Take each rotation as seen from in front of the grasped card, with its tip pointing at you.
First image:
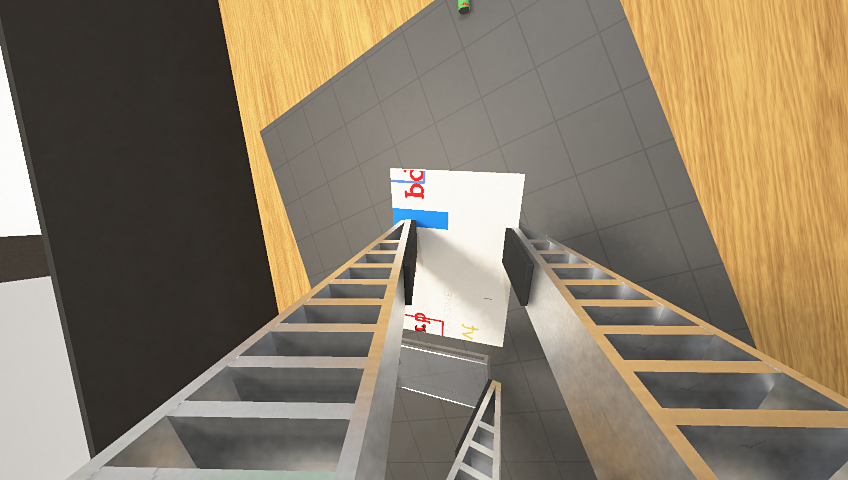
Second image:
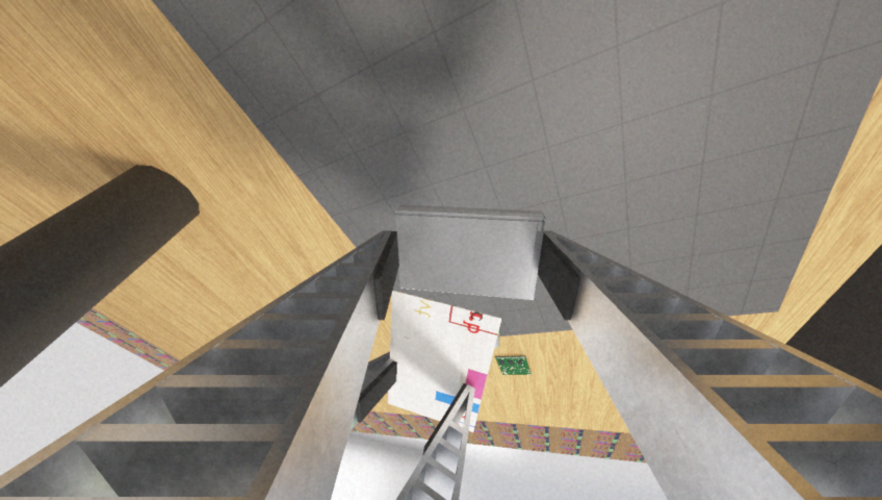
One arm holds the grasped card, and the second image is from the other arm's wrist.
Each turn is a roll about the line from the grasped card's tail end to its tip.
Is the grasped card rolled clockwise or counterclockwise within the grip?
counterclockwise
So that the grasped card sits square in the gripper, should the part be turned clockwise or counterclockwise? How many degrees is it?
clockwise, 14 deg
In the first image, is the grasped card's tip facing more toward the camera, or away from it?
away
